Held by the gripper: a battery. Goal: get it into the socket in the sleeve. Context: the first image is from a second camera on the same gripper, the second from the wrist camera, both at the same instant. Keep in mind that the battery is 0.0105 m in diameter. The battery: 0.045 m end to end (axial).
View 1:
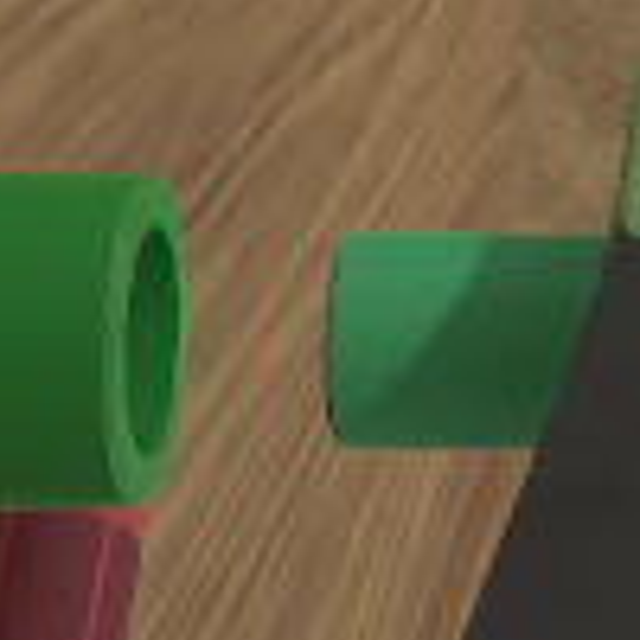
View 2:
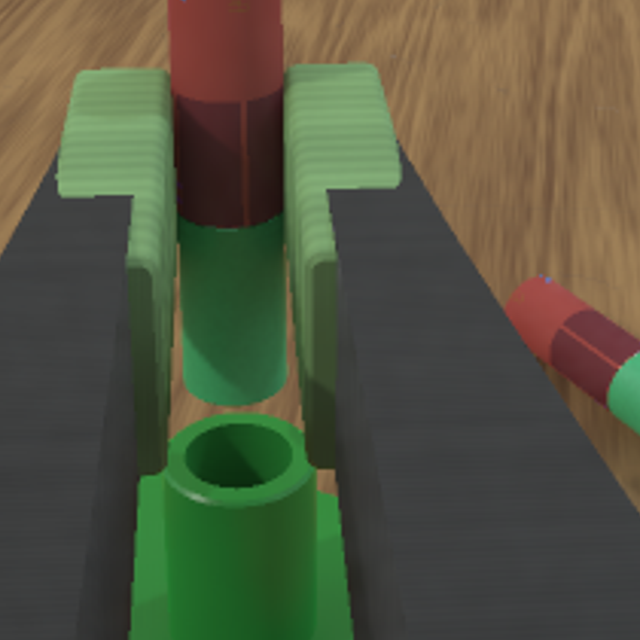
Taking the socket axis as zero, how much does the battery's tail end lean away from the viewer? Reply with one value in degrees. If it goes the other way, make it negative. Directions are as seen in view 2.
0

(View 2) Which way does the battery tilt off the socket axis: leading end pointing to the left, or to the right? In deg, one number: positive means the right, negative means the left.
0

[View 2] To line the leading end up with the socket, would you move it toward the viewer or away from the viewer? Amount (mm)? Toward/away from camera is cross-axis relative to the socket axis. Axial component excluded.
0 mm
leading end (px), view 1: (340, 339)
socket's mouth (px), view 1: (152, 340)
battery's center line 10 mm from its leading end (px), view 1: (546, 340)
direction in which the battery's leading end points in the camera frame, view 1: [-1.00, -0.01, -0.03]
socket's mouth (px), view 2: (238, 454)
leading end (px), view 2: (235, 380)
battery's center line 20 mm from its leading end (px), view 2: (230, 202)
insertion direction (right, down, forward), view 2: [0.00, 0.93, 0.38]
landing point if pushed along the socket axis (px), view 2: (237, 455)
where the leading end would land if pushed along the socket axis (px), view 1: (152, 338)
